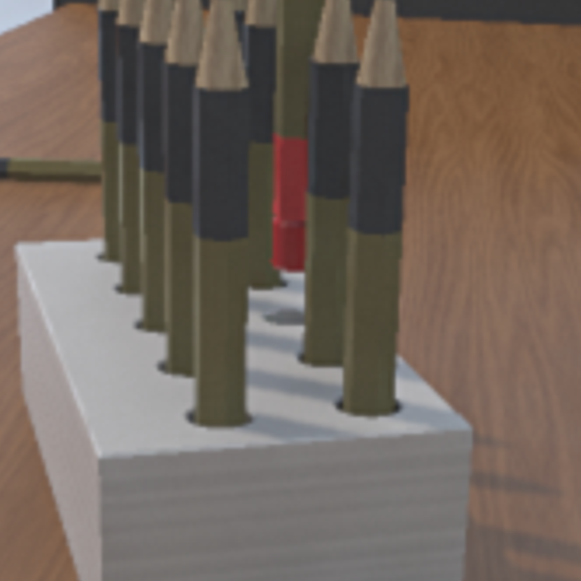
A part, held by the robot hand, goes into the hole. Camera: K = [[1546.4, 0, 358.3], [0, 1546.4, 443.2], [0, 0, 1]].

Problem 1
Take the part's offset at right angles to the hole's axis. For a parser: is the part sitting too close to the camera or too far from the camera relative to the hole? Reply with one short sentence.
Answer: It is too close to the camera.
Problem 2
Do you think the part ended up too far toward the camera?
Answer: Yes
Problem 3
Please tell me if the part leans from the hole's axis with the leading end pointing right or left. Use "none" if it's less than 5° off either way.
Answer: none
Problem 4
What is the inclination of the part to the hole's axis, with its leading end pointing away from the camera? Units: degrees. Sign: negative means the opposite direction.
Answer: 0
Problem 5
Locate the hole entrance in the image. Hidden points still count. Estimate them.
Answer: (291, 317)
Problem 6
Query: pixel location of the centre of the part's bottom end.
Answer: (295, 268)
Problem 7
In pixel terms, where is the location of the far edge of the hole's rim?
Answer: (291, 309)
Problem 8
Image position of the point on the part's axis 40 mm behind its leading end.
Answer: (300, 37)
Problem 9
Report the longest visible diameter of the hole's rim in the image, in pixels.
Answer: 55 px
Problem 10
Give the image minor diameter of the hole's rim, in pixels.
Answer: 16 px
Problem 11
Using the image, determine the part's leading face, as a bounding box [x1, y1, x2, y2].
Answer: [277, 263, 313, 273]
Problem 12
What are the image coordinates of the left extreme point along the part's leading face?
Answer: (277, 268)
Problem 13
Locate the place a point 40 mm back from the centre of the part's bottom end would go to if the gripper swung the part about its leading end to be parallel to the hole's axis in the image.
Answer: (300, 37)
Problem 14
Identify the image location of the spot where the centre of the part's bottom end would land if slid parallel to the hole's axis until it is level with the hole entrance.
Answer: (294, 326)
